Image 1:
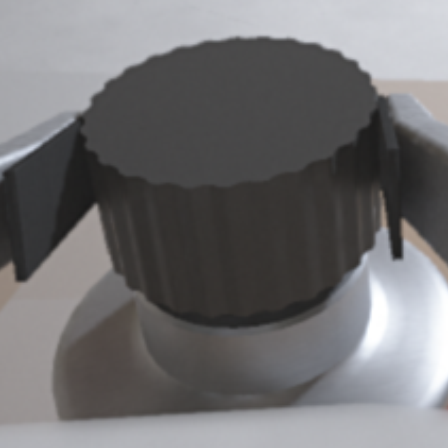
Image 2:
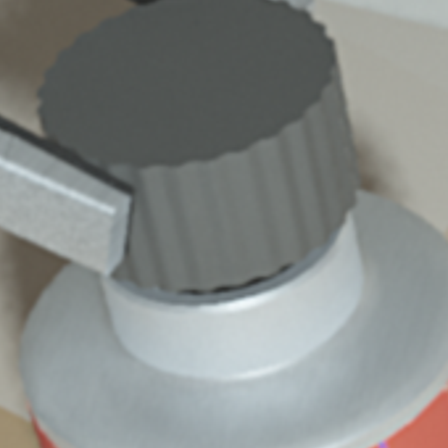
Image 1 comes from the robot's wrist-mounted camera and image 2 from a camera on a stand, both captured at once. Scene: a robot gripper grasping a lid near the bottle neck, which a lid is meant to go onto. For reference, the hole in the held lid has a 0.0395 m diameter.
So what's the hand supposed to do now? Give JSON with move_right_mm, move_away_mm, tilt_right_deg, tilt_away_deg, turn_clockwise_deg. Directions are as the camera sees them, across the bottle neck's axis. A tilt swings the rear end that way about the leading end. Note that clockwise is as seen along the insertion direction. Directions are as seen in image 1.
{"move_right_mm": 0.0, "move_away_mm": 0.0, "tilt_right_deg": 0, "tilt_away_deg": 0, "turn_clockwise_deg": 0}
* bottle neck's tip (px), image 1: (249, 246)
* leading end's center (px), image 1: (246, 220)
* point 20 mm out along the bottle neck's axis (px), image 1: (236, 144)
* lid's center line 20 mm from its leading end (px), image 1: (232, 114)
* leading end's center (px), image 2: (215, 198)
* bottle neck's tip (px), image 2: (222, 227)
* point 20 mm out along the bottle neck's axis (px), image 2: (196, 119)
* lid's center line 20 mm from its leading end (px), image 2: (189, 89)
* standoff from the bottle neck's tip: 5.4 mm
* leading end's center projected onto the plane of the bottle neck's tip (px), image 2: (222, 227)
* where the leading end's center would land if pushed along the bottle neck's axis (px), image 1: (249, 246)
